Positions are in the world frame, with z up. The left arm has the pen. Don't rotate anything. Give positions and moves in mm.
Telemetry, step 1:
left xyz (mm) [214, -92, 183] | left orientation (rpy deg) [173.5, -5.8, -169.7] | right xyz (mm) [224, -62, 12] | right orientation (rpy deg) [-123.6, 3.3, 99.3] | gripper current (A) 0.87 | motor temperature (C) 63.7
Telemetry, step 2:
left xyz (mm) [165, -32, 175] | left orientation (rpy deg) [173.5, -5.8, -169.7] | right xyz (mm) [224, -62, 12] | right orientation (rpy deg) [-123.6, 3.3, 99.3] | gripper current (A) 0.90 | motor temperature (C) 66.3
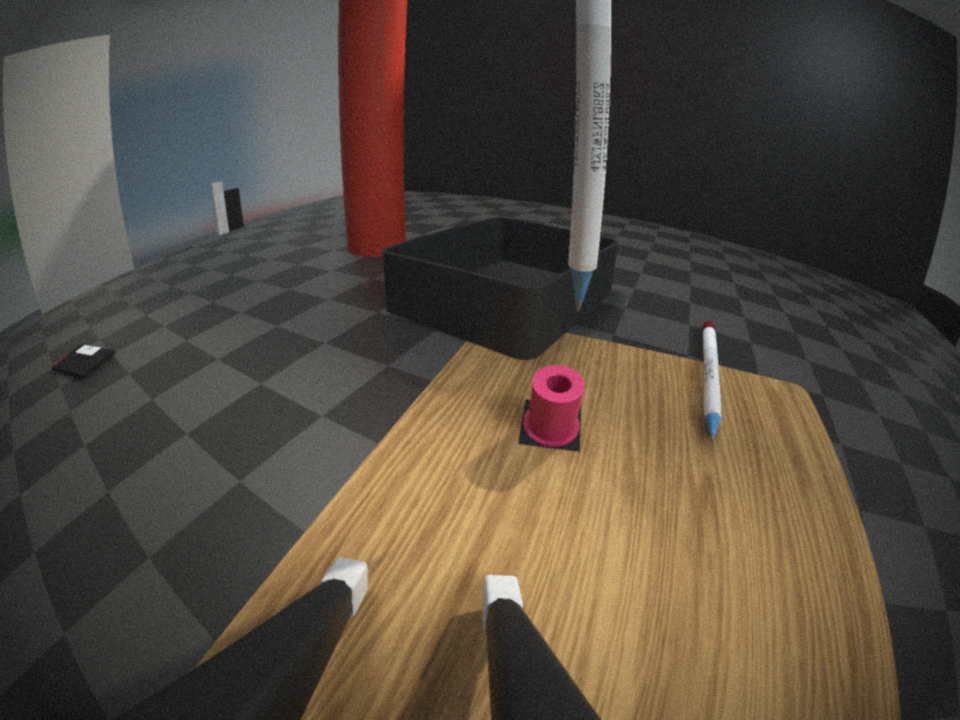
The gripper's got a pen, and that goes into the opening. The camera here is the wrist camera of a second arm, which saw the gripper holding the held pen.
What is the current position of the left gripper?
[165, -32, 175]

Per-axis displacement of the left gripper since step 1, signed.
[-49, 60, -8]

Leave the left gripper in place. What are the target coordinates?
[165, -32, 175]
